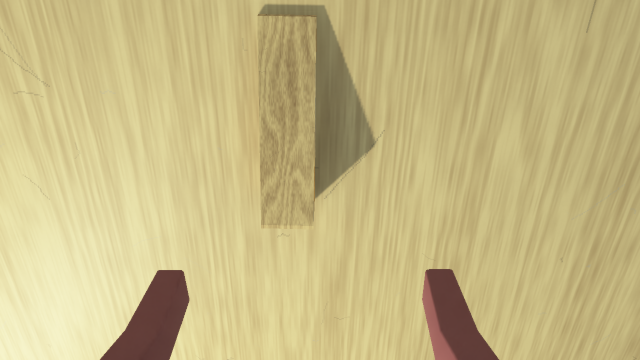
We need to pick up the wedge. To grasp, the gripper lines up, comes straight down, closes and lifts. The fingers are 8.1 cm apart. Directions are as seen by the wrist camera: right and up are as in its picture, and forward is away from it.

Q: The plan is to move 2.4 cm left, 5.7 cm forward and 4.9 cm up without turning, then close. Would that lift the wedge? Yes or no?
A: Yes
